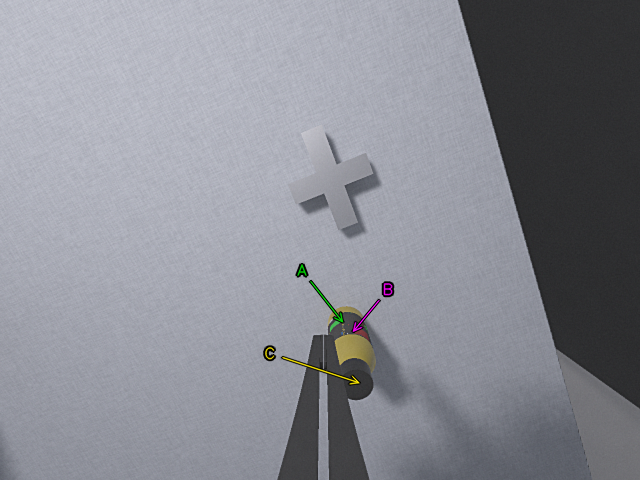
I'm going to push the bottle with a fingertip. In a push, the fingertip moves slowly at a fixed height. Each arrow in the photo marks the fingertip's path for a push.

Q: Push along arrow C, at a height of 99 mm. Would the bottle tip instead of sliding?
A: Yes
